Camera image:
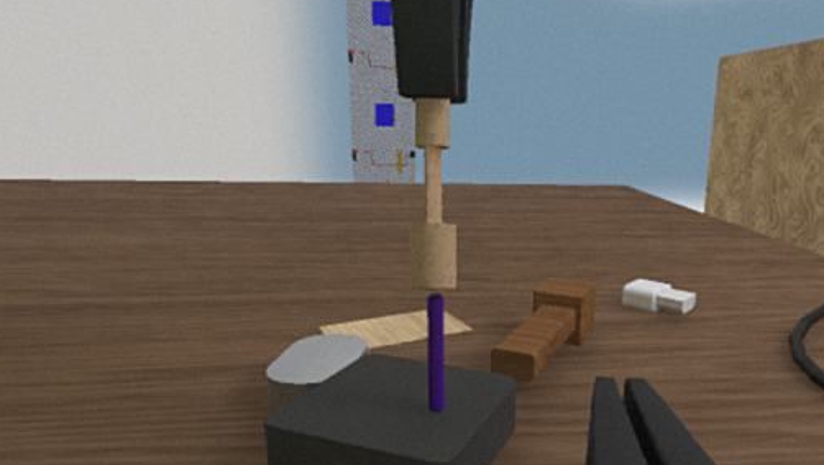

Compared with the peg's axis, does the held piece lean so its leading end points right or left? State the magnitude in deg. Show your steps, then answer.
Leading end at (433, 287)
50 mm back along its center line: (432, 123)
If it were straight, that would be at (432, 120)
The difference has a component of 0.5 px right
At about 3.42 px/mm, that's 0.5 / 3.42 = 0.1 mm
Its rear end leans asin(0.1 / 50) = 0° that way
Answer: 0°

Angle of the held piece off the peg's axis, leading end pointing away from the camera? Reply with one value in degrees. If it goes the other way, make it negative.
-11

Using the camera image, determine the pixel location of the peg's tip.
(435, 295)

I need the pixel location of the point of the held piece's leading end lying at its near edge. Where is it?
(433, 289)

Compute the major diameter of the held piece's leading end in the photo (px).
46 px

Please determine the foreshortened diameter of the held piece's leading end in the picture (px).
4 px

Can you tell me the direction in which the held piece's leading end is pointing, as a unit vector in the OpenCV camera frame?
[0.00, 1.00, 0.06]

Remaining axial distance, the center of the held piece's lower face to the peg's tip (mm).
2.9 mm

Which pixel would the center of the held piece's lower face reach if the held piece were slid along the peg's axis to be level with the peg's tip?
(433, 296)

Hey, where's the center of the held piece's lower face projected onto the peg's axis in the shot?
(435, 286)
